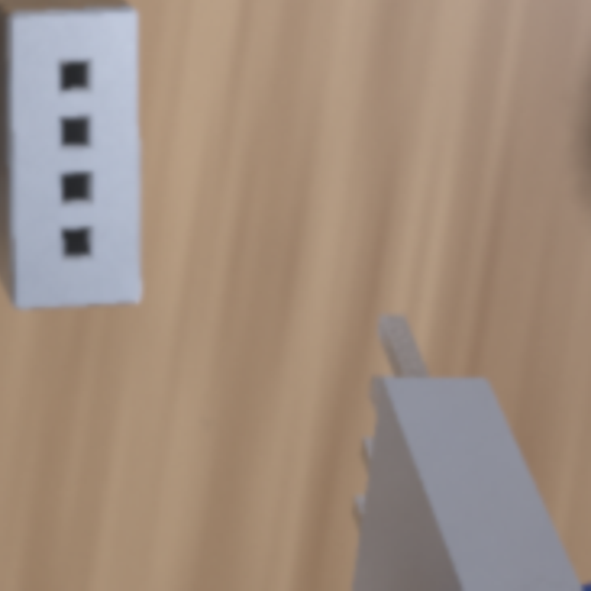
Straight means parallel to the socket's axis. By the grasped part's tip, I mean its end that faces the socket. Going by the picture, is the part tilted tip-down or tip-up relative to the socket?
tip-up
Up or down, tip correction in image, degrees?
Down 19°
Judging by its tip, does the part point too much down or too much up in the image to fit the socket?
up
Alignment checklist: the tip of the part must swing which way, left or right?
left
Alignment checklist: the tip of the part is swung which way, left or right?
right
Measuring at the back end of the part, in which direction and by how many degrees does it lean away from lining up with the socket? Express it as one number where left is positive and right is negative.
+7°
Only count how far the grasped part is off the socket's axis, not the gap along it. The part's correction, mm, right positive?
-8.6 mm
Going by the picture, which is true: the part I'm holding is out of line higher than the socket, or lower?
lower
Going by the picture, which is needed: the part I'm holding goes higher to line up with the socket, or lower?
higher
